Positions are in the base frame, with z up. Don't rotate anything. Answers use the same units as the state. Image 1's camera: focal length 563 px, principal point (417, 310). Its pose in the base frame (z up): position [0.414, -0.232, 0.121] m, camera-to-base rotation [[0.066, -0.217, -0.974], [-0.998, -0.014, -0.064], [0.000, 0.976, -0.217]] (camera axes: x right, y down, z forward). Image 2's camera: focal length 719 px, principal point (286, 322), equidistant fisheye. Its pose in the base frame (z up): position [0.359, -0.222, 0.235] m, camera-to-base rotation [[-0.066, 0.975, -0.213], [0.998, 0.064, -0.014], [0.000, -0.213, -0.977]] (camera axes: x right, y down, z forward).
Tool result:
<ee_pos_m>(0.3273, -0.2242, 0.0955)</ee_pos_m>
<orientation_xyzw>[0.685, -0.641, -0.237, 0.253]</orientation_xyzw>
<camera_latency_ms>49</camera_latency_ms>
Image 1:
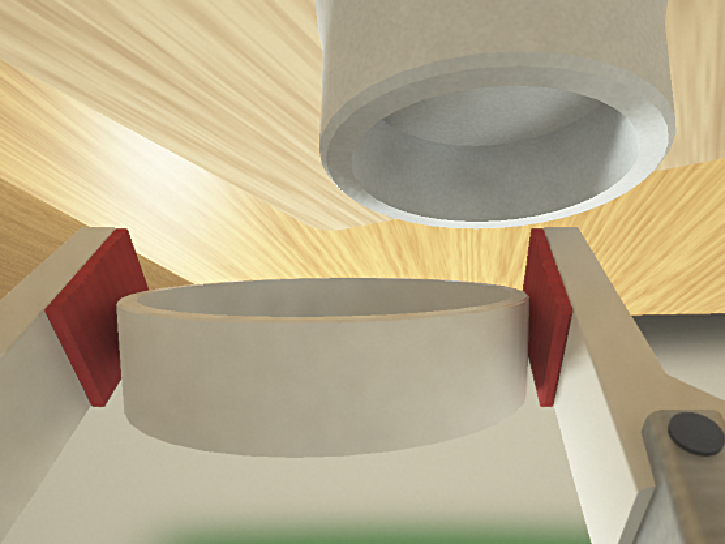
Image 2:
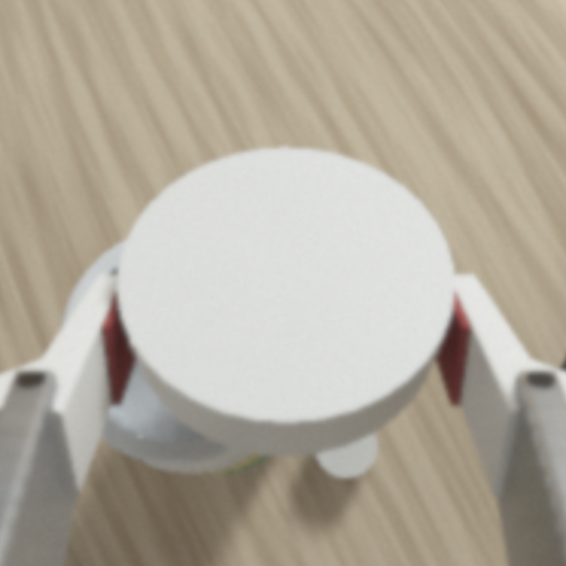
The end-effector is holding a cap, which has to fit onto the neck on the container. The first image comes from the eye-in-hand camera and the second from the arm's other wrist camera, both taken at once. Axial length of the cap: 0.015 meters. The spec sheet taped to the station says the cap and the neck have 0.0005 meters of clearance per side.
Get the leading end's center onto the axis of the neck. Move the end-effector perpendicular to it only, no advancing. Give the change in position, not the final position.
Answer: (0.0038, -0.0248, 0.0000)
